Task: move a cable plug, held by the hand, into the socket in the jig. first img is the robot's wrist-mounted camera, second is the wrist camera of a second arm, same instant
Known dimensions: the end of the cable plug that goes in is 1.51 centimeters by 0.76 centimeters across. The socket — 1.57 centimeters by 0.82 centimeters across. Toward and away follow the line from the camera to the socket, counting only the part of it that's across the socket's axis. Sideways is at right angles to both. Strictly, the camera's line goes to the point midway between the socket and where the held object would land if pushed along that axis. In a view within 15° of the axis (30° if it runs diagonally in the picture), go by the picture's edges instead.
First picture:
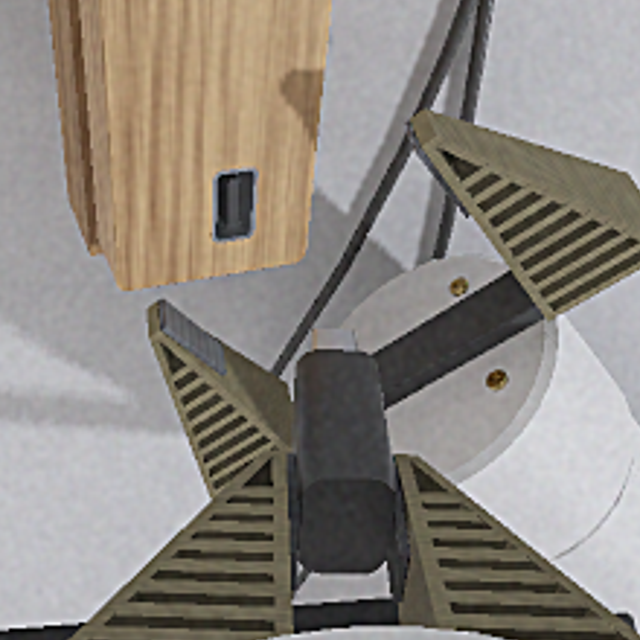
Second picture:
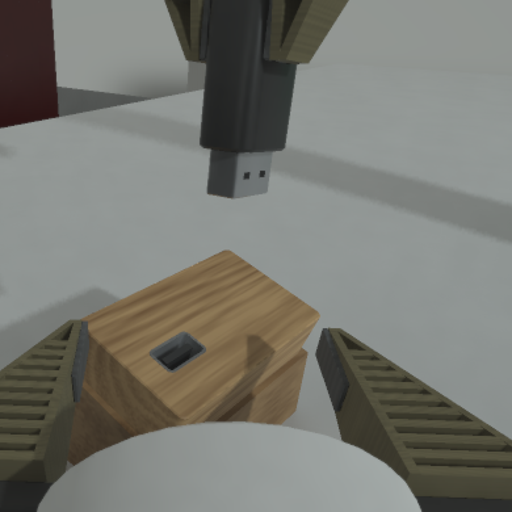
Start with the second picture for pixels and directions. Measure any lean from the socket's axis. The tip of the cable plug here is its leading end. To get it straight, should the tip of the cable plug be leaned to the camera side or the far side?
Lean it 16° to the far side.

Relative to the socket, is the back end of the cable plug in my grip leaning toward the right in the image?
No

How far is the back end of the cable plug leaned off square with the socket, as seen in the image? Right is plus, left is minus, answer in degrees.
-15°

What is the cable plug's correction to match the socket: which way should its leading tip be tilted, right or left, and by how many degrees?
Left, 15 degrees
